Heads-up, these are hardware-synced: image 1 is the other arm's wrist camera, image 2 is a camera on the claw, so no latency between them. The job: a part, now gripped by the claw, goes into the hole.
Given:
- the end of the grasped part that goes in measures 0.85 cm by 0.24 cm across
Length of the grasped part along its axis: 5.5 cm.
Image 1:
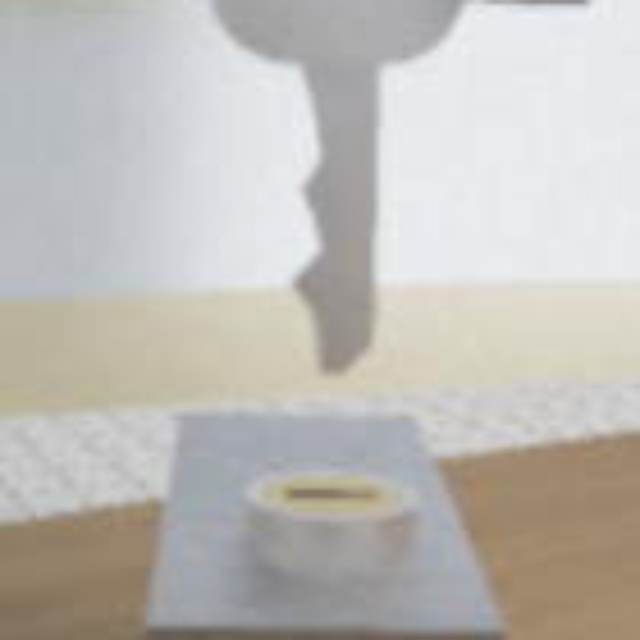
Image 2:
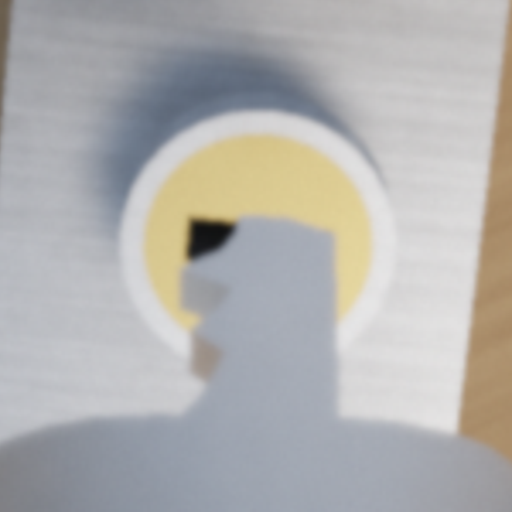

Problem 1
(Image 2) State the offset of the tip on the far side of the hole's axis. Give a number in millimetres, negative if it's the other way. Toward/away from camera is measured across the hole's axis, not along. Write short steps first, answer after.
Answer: Image 2: tip at [261, 235], hole at [258, 245]
Image 1: tip at [330, 371], hole at [331, 494]
Let g be the gap along the axis, d the offset away from image 2's camera, and s the offset to the right in image 2
s ≈ 0.2 mm
In image 2 it looks -0.6 mm out along the axis: 0.29 g + 0.96 d = -0.6
In image 1 it looks 12.3 mm out along the axis: 0.96 g - 0.27 d + 0.05 s = 12.3
Solving: g = 11.6 mm, d = -4.1 mm
=> -4.1

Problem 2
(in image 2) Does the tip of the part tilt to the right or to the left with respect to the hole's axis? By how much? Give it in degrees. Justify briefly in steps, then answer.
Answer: Tip at [261, 235]
30 mm back along its center line: [247, 447]
If it were straight, that would be at [267, 422]
The difference has a component of 21.1 px to the left
At about 21.87 px/mm, that's 21.1 / 21.87 = 1.0 mm
Its rear end leans asin(1.0 / 30) = 2° that way, so its tip points to the right
=> right, 2 deg

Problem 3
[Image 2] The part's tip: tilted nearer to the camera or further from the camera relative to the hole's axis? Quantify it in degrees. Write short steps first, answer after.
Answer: If it were straight, the part would be seen about 16° from end-on
It's seen about 19° from end-on
Its rear end leans 19 - 16 = 3° further from the camera, so its tip points nearer to the camera
=> nearer, 3 deg

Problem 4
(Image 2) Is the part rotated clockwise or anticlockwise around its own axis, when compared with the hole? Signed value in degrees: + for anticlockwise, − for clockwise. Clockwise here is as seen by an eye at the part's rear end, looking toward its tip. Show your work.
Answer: Across its tip, its midline runs from [239, 235] to [283, 235]
Matched to the hole, that would run from [239, 233] to [283, 237]
So it's rolled about 6° anticlockwise
=> 6
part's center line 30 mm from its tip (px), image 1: [335, 68]
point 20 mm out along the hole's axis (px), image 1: [339, 294]
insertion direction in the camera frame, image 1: [-0.04, 0.95, 0.31]
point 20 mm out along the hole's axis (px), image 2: [261, 351]
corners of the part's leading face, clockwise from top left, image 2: [239, 215], [283, 216], [283, 255], [239, 254]
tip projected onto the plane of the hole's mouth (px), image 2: [260, 182]
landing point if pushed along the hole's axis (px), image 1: [326, 483]

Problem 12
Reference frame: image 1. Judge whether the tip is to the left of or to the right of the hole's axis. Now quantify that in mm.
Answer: left, 0.6 mm
